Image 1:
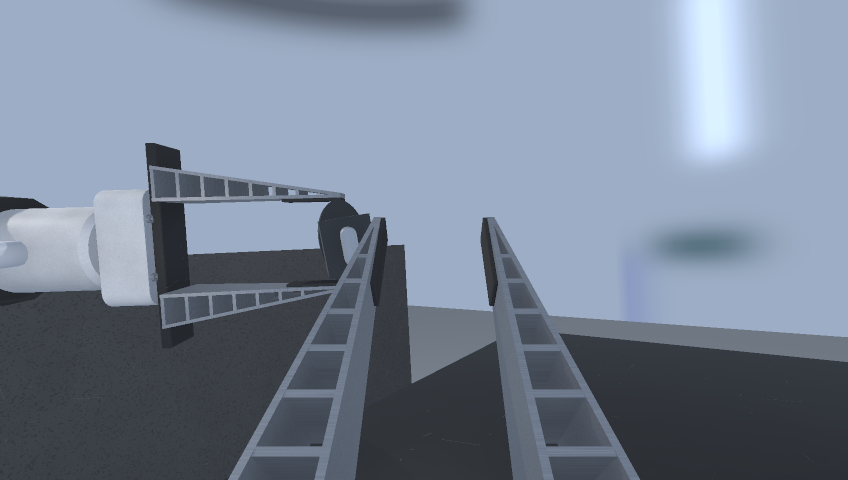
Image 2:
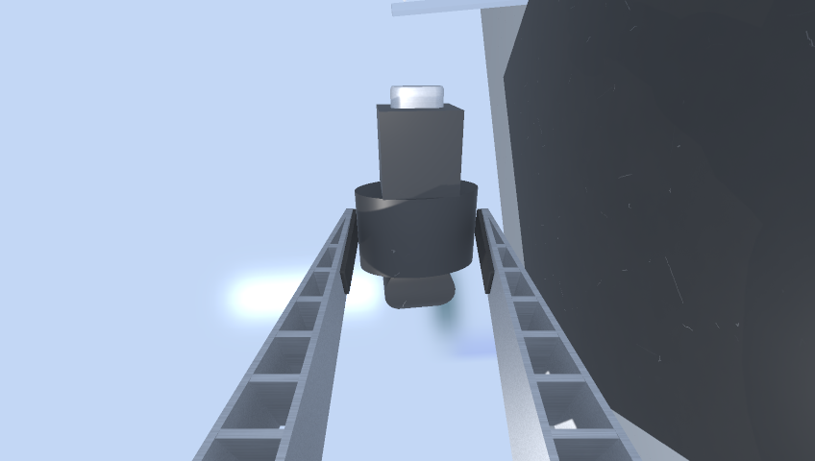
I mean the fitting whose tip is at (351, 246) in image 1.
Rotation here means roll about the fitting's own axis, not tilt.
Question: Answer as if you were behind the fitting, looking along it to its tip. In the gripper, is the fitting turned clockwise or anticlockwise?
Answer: Clockwise
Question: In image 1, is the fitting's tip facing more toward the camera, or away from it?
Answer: Toward
